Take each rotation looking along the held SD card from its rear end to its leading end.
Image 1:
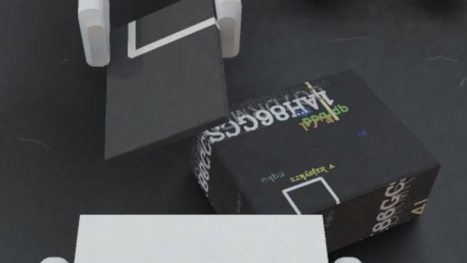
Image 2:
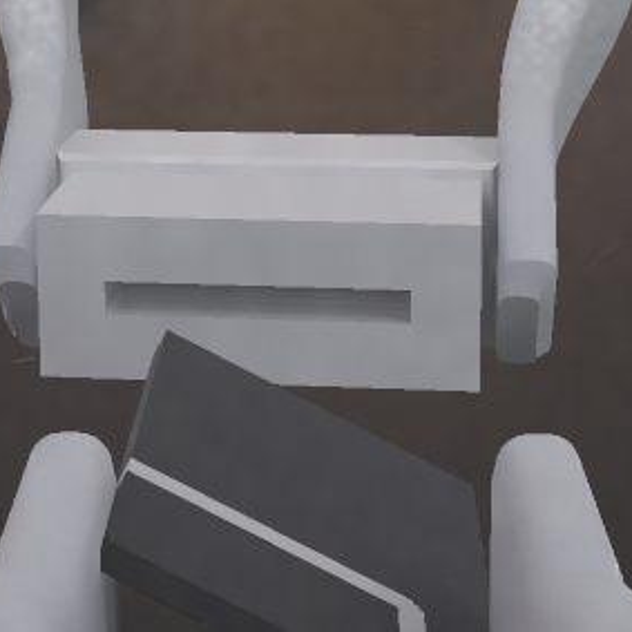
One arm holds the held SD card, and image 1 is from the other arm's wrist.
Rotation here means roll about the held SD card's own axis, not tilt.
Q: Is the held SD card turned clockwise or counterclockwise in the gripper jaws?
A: Clockwise
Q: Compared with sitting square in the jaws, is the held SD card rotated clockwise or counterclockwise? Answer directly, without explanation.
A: Clockwise
